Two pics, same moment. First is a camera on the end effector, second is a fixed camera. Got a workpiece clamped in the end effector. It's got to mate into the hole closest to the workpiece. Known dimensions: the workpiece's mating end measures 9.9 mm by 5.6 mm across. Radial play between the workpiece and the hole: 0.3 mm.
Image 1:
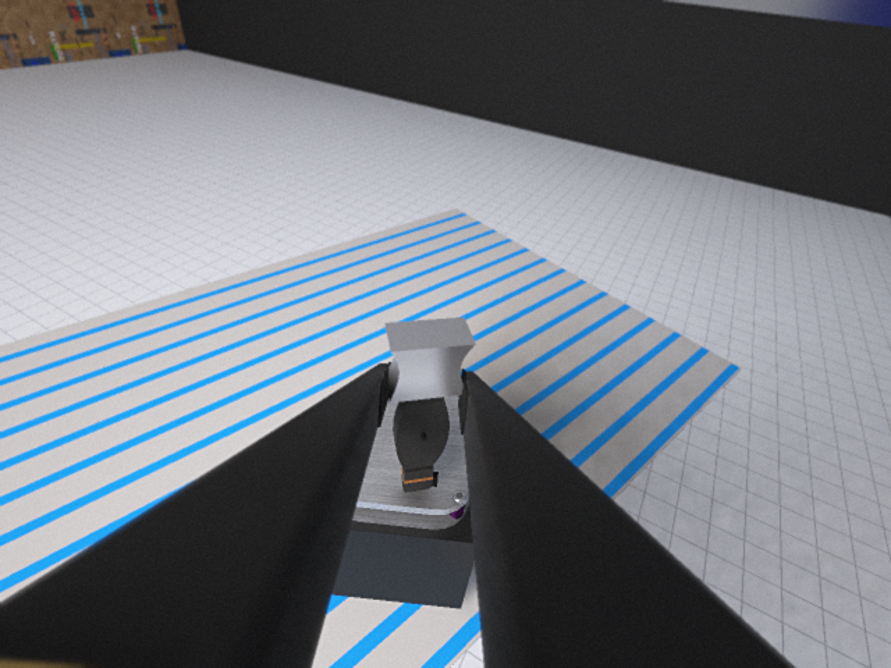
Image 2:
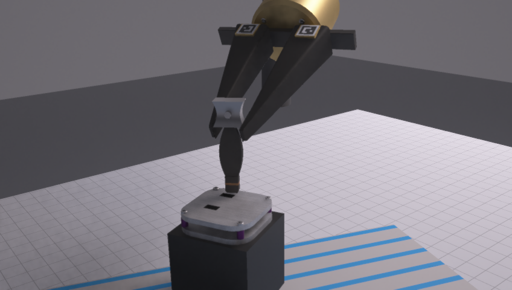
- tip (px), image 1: x=415, y=485
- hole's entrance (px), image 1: x=423, y=477
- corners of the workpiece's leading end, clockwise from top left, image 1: x=403, y=481, x=425, y=477, x=428, y=489, x=405, y=492
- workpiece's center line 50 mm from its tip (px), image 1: x=424, y=385
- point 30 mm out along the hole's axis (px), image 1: x=428, y=424
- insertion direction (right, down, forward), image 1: [-0.08, 0.78, 0.63]
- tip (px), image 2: x=232, y=191
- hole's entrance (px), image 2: x=227, y=195
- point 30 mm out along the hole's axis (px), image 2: x=225, y=156
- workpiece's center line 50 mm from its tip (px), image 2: x=230, y=126
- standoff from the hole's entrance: 1.6 mm
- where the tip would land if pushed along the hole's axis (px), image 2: x=232, y=193
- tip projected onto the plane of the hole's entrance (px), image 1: x=415, y=487
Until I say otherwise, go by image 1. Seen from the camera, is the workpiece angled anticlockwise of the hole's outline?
Yes
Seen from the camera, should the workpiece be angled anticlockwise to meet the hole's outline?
No
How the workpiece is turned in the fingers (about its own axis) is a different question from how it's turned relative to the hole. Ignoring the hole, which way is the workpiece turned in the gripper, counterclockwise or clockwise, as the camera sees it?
It's turned counterclockwise in the gripper.
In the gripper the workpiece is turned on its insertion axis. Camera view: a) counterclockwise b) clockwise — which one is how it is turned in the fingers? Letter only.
a
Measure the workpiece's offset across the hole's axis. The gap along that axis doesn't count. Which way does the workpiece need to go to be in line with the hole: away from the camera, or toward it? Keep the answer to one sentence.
It needs to go away from the camera.
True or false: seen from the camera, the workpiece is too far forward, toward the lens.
True
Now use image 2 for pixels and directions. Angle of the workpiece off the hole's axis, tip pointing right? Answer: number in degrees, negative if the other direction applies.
0
